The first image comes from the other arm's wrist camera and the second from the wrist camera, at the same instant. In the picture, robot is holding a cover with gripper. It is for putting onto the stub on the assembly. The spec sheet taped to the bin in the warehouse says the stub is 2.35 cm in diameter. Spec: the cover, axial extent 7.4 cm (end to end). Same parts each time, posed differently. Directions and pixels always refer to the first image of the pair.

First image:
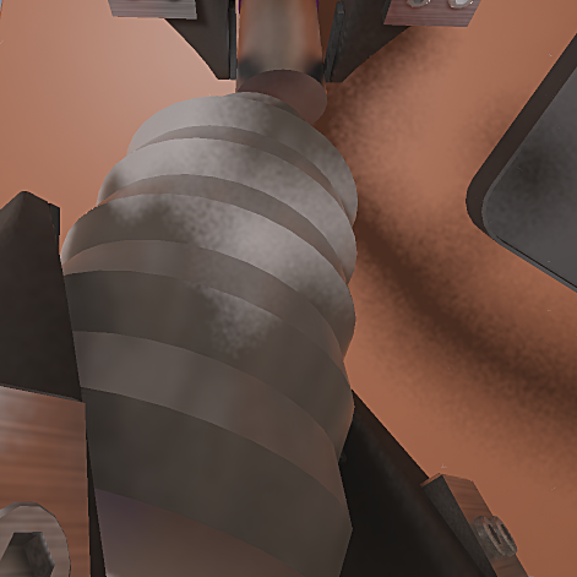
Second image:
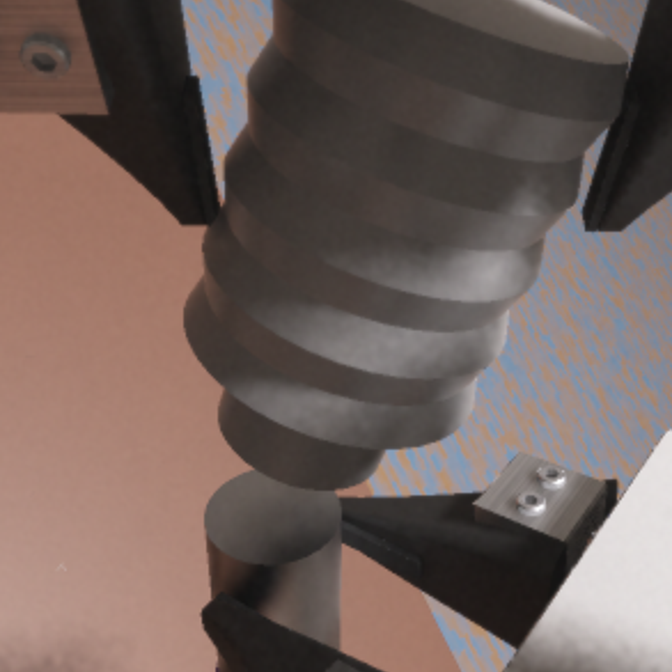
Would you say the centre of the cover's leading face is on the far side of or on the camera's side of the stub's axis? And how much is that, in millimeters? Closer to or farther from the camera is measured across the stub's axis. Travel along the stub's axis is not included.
1.3 mm to the camera's side
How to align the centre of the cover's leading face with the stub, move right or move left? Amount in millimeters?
6.6 mm right
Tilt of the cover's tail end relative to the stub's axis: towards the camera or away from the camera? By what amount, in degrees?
15° towards
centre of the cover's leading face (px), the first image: (253, 144)

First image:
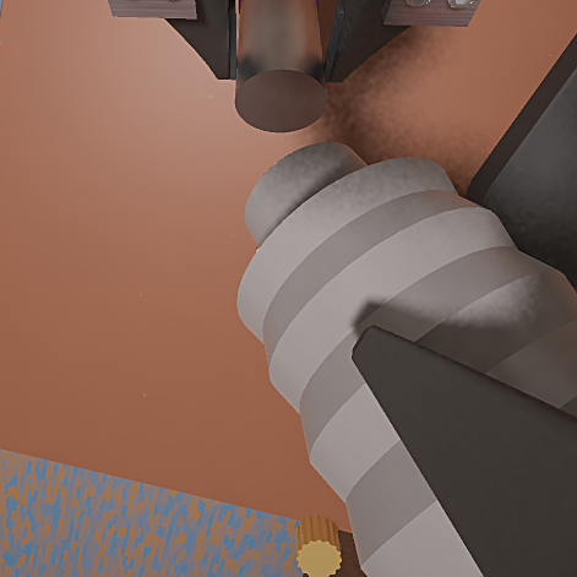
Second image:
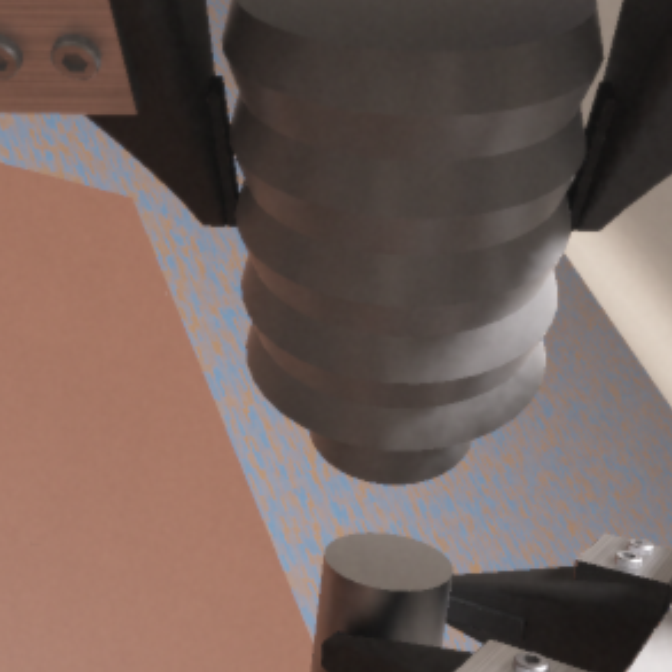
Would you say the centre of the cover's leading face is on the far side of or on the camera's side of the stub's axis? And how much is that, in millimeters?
1.0 mm to the far side
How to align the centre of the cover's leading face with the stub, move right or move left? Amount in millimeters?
4.4 mm left
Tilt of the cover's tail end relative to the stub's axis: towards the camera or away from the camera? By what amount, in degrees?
9° towards
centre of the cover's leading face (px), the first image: (303, 193)
